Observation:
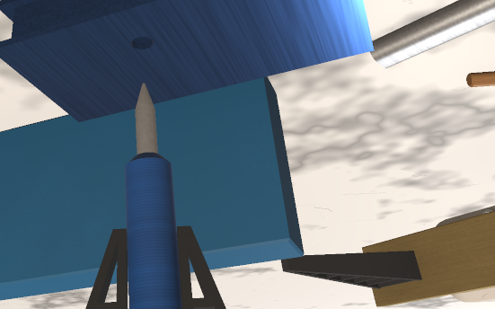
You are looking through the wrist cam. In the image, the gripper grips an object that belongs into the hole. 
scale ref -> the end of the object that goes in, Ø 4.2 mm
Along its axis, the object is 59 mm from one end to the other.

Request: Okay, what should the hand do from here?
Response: Move the object 4 mm toward the viewer. Then push it straight in.
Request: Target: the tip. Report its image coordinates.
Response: [143, 83]
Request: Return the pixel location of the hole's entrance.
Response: [142, 43]
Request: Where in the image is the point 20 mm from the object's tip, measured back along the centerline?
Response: [148, 171]
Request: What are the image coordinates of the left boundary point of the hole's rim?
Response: [131, 43]
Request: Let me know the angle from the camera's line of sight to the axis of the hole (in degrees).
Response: 55
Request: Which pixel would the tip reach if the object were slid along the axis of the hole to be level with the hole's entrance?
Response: [142, 54]
